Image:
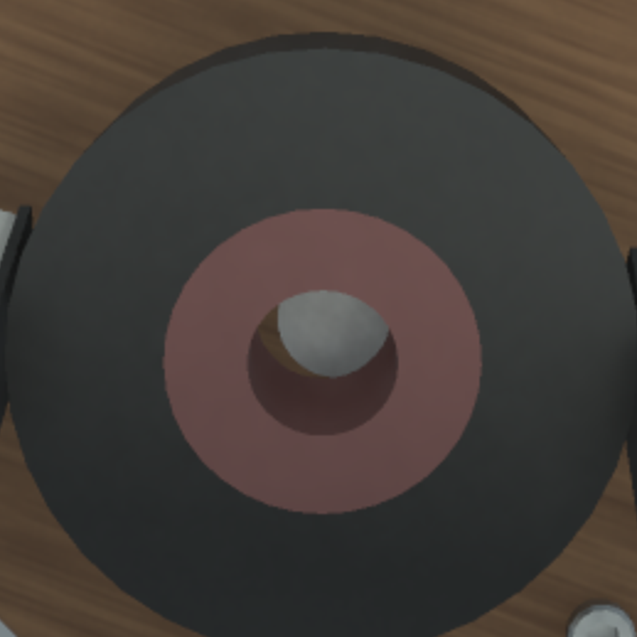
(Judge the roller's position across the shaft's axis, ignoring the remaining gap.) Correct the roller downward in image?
Yes
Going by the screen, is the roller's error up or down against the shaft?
The error is up on the screen.
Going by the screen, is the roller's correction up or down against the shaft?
The correction is down on the screen.
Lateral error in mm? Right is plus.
-1 mm
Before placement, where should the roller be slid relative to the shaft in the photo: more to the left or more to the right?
It should be slid more to the right.
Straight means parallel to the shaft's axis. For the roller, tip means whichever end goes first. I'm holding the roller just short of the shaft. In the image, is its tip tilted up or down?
Up
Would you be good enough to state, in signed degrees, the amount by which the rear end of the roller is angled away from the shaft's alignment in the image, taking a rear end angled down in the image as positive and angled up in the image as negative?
+7°
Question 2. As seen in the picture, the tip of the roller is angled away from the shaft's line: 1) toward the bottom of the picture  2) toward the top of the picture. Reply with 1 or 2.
2
